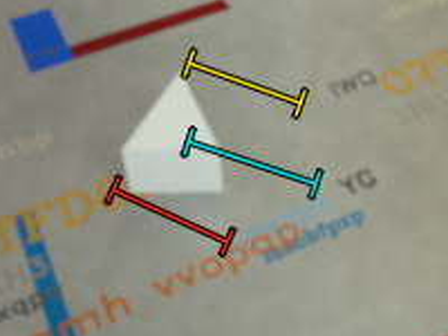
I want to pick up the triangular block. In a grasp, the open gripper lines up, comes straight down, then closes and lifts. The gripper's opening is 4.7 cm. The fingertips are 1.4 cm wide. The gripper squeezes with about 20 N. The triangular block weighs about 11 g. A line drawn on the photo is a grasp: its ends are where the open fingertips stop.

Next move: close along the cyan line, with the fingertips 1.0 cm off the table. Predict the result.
A finger hits the triangular block on the way in.
